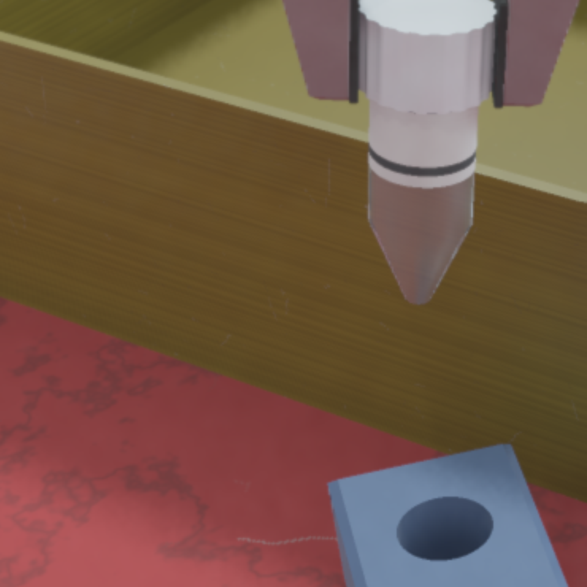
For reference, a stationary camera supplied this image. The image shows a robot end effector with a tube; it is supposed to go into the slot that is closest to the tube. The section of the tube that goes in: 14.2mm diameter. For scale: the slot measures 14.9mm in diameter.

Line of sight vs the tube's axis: 58.4°
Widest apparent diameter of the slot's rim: 98 px
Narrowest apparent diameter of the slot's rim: 63 px

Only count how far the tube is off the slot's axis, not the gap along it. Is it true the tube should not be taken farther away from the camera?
Yes
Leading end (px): [417, 297]

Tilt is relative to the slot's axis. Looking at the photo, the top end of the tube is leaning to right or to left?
right
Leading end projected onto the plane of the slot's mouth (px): [446, 514]
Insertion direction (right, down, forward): [0.02, 0.80, 0.60]
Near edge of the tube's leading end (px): [418, 304]
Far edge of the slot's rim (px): [441, 497]

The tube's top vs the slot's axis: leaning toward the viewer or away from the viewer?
Away

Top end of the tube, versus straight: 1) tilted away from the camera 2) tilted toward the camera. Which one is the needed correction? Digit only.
2
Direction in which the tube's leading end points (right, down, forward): [-0.11, 0.83, 0.55]
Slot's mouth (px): [445, 528]
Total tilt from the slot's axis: 8.1°
